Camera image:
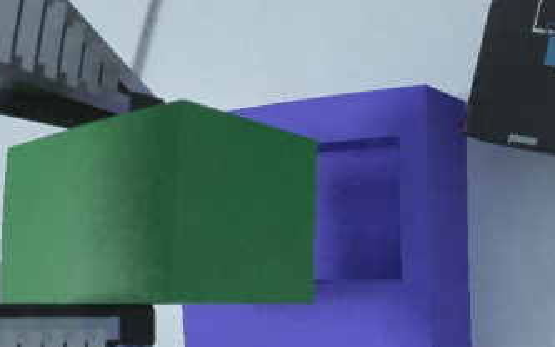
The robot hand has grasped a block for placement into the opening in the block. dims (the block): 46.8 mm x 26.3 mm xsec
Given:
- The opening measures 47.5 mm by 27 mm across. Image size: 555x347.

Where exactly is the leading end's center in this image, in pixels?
(212,229)

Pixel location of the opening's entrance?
(292,214)

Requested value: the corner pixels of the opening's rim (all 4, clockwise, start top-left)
(201,157), (399,135), (401,282), (204,285)

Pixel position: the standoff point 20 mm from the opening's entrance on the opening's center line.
(229,214)

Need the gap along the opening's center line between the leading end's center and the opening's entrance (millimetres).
19.9 mm

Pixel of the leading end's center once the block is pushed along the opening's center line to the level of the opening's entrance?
(275,228)

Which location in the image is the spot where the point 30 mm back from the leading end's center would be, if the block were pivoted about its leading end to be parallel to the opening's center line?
(86,233)

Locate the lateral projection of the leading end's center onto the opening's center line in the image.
(230,214)

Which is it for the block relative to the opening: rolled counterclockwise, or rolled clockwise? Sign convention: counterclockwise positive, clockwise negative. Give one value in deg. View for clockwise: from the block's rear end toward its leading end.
1

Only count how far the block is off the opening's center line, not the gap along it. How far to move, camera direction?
4.1 mm toward the camera.

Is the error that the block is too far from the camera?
Yes

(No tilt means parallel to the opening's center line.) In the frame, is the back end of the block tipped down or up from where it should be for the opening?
up

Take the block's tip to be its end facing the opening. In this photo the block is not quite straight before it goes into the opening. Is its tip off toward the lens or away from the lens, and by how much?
Toward the lens, 5°

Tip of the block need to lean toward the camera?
No

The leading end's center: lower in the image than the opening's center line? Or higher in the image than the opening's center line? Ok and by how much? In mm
Lower, 2.7 mm
